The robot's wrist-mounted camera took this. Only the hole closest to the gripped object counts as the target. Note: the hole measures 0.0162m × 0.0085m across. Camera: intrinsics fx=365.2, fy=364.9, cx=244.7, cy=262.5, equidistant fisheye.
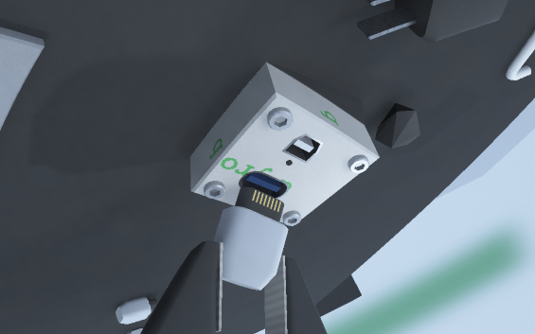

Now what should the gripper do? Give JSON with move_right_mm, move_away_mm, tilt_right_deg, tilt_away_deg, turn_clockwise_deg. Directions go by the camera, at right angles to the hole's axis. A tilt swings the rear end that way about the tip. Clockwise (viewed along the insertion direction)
{"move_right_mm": 1.2, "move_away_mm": -2.0, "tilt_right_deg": 25, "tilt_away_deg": -18, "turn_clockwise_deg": 5}
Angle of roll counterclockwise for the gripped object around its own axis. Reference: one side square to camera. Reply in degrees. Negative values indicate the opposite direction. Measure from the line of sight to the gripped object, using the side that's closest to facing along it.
-25
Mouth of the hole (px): (264, 185)
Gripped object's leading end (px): (262, 196)
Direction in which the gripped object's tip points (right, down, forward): [0.27, -0.95, 0.14]
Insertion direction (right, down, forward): [-0.11, -0.87, 0.49]
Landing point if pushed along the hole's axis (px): (261, 190)
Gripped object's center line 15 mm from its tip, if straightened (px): (269, 235)
